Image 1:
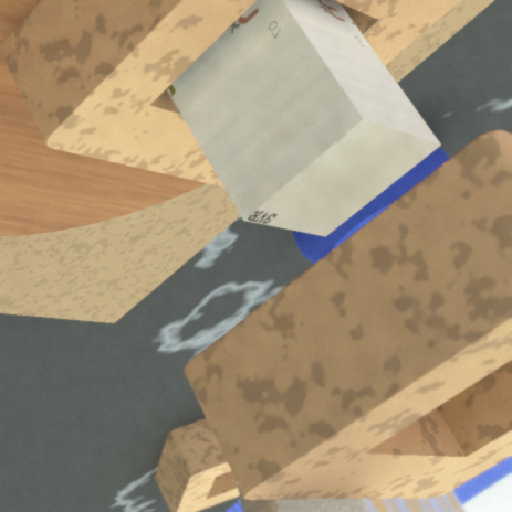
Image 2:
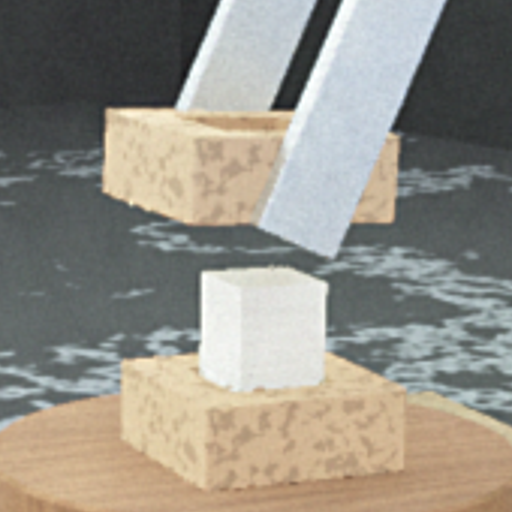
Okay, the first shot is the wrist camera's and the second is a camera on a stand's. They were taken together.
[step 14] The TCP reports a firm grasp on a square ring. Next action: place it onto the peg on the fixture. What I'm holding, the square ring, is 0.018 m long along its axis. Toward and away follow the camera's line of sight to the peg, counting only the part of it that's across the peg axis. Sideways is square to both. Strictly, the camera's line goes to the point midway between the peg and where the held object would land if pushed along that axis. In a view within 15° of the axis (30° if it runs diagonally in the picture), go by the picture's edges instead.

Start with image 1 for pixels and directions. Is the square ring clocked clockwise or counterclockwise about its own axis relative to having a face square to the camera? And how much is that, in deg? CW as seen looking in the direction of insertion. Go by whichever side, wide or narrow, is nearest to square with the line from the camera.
Counterclockwise, 21 degrees

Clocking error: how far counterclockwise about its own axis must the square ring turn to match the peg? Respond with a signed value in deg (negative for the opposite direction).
-1

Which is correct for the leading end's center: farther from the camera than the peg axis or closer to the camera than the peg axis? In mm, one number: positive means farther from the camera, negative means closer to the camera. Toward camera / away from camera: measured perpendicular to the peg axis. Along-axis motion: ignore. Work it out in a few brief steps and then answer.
Image 1: leading end at (424, 282), peg at (343, 182)
Image 2: leading end at (245, 207), peg at (263, 277)
Let g be the gap along the axis, d the offset away from image 1's camera, and s the offset to the right in image 1
s ≈ 1.6 mm
In image 1 it looks 15.7 mm out along the axis: 0.91 g + 0.41 d = 15.7
In image 2 it looks -4.1 mm across the axis (right is positive): -0.99 d + 0.11 s = -4.1
Solving: g = 15.3 mm, d = 4.3 mm
Final answer: 4.3

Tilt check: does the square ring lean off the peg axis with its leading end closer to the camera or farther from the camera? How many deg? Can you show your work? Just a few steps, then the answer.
If it were straight, the square ring would be seen about 72° from end-on
It's seen about 69° from end-on
Its rear end leans 72 - 69 = 3° closer to the camera, so its leading end points farther from the camera
Final answer: Farther, 3 degrees

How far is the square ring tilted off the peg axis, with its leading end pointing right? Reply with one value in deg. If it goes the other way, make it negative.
1
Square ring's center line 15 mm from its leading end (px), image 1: (488, 385)
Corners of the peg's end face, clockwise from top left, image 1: (243, 220), (363, 119), (441, 144), (325, 236)
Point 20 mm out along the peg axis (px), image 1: (427, 311)
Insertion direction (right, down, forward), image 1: [-0.34, -0.80, 0.49]
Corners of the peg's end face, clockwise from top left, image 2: (202, 272), (284, 266), (326, 282), (241, 289)
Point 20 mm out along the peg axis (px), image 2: (265, 183)
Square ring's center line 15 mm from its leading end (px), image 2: (249, 135)
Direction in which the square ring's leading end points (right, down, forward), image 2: [-0.05, 0.98, 0.20]
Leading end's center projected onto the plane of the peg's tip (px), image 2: (244, 278)
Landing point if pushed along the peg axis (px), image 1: (361, 187)

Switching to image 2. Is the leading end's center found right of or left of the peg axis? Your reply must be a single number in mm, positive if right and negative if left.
-4.1

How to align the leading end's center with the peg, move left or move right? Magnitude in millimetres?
Right, 4.1 mm
